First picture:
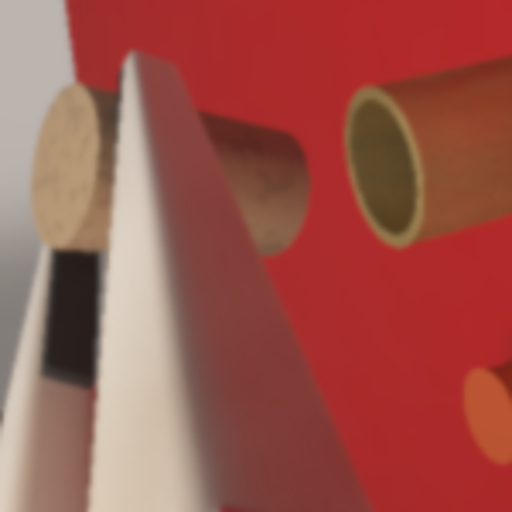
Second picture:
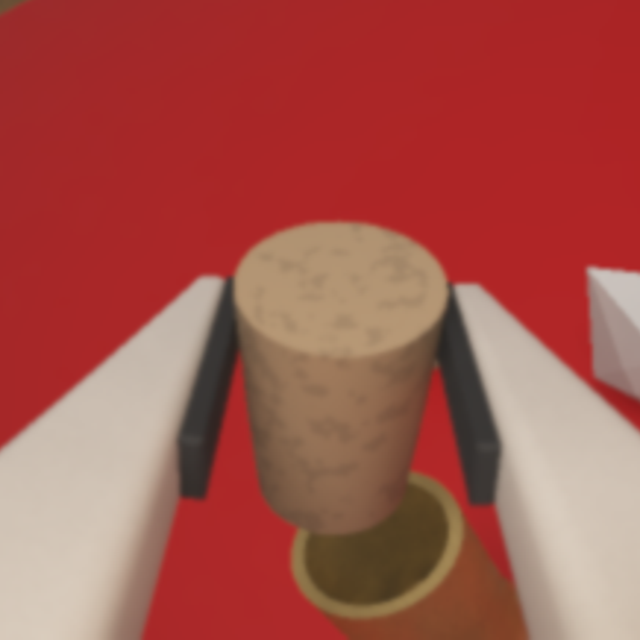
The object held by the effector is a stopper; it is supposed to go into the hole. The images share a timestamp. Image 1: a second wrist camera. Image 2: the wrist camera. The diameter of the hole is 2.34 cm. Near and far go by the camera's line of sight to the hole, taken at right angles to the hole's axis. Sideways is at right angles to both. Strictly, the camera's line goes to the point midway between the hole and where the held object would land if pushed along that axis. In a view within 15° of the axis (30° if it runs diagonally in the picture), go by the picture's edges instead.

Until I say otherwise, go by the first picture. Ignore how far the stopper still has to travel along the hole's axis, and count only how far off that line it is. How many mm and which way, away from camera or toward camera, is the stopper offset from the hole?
2 mm toward the camera.
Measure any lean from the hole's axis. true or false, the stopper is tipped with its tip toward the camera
false
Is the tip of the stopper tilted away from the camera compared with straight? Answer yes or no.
yes
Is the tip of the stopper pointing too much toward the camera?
No
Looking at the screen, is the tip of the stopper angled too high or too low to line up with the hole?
Too low
